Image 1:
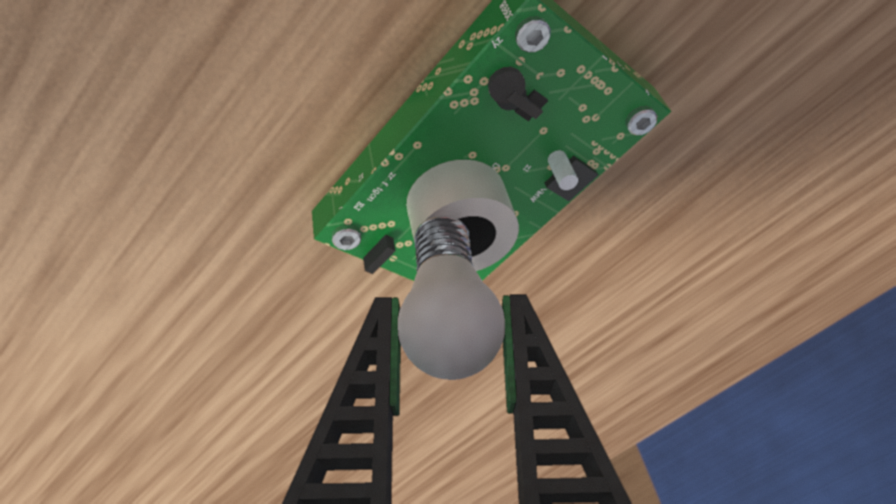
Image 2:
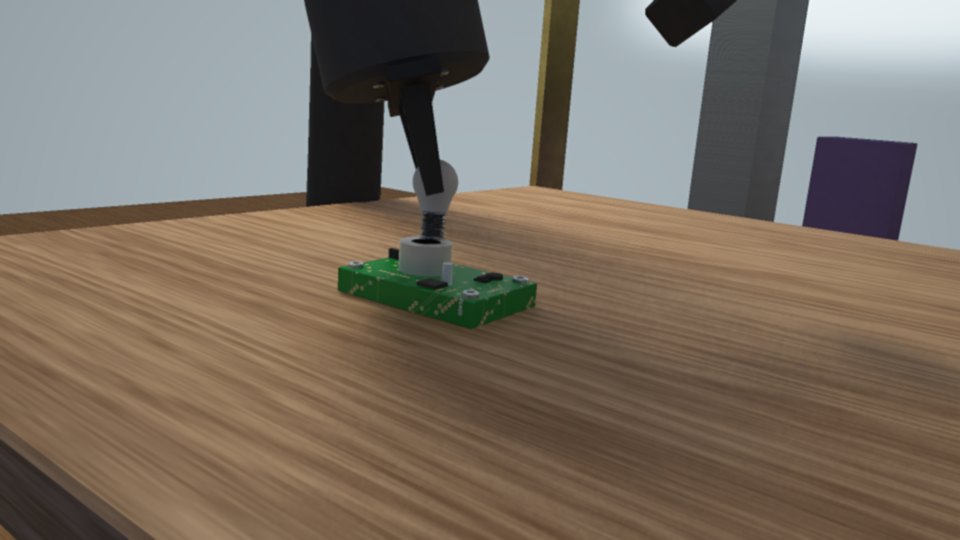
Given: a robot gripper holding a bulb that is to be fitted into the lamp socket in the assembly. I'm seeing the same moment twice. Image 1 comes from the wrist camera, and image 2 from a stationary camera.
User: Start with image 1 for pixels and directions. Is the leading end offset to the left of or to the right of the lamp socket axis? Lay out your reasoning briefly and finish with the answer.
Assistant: Leading end at [441, 234], lamp socket at [467, 237]
Gap along the axis ≈ 0.7 mm
Pushed straight in, it lands at [440, 232]
Its miss has a component of 24.4 px to the left
Scale that way ≈ 4.54 px/mm
Offset = 24.4 / 4.54 = 5.4 mm
Final answer: Left
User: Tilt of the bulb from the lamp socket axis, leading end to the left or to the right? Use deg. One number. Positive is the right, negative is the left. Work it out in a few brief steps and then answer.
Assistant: Leading end at [441, 234]
30 mm back along its center line: [453, 346]
If it were straight, that would be at [470, 344]
The difference has a component of 16.2 px to the left
At about 5.33 px/mm, that's 16.2 / 5.33 = 3.0 mm
Its back end leans asin(3.0 / 30) = 6° that way, so its leading end points to the right
Final answer: 6
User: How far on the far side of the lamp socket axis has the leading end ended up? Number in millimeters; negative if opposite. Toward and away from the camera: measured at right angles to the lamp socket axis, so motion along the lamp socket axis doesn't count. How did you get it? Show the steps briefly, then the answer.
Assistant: Image 1: leading end at [441, 234], lamp socket at [467, 237]
Image 2: leading end at [432, 237], lamp socket at [426, 241]
Let g be the gap along the axis, d the offset away from image 1's camera, and s the offset to the right in image 1
s ≈ -5.4 mm
In image 1 it looks -2.4 mm out along the axis: 0.73 g + 0.69 d + 0.02 s = -2.4
In image 2 it looks 2.7 mm across the axis (right is positive): -0.97 d + 0.22 s = 2.7
Solving: g = 0.6 mm, d = -4.0 mm
Final answer: -4.0
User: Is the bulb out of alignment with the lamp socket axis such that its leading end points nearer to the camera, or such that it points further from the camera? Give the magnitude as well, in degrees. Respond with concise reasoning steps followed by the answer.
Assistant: If it were straight, the bulb would be seen about 46° from end-on
It's seen about 45° from end-on
Its back end leans 46 - 45 = 1° nearer to the camera, so its leading end points further from the camera
Final answer: 1° further
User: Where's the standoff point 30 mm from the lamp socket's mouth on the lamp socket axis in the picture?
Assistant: [499, 346]
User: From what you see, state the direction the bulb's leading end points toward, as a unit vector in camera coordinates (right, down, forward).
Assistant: [-0.09, -0.72, 0.69]
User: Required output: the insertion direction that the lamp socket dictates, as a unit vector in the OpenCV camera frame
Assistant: [-0.19, -0.71, 0.68]
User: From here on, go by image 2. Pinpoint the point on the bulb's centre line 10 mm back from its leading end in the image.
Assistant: [433, 215]
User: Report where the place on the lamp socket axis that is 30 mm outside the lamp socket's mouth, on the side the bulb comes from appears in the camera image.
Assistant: [429, 173]
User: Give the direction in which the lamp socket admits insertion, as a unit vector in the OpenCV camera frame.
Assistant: [-0.07, 0.97, 0.23]
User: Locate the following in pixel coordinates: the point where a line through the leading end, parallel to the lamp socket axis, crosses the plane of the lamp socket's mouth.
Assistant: [432, 239]
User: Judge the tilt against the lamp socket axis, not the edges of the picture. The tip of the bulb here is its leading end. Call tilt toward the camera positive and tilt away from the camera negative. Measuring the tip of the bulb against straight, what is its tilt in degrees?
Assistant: +6°
